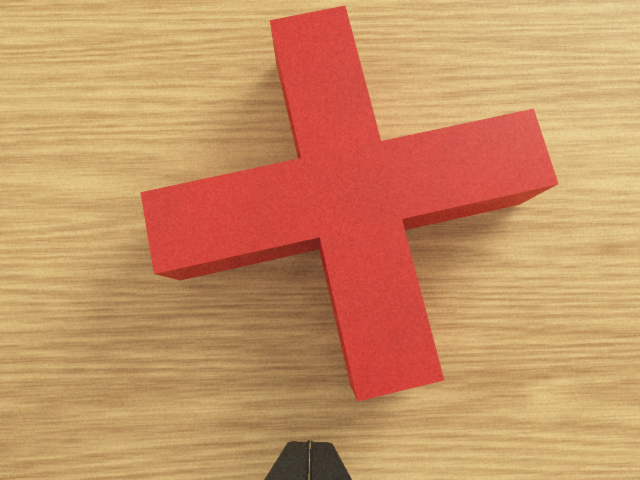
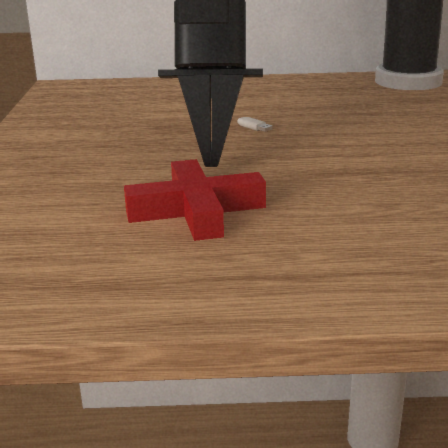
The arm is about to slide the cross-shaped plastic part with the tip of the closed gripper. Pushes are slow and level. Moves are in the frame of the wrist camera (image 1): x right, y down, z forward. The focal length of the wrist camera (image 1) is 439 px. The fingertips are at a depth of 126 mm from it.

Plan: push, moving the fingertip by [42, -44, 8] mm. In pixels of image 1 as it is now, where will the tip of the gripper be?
[448, 290]

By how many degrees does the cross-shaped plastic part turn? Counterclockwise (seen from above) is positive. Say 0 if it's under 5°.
29
